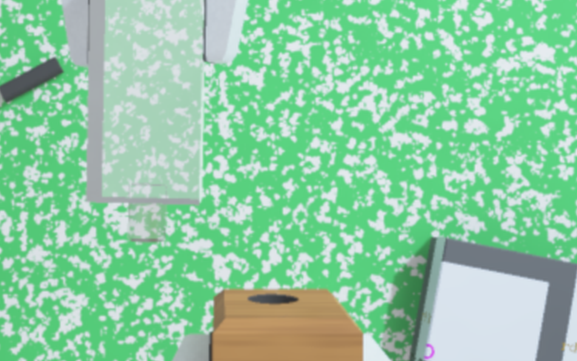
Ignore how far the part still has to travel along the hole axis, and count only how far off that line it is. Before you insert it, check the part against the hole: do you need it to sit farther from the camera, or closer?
Closer
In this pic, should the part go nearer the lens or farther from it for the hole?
Nearer
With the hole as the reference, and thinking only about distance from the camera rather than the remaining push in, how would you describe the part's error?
Further from the camera than the target
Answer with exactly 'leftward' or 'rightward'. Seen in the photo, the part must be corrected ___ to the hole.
rightward
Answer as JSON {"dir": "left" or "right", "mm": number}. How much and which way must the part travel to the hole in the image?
{"dir": "right", "mm": 22}
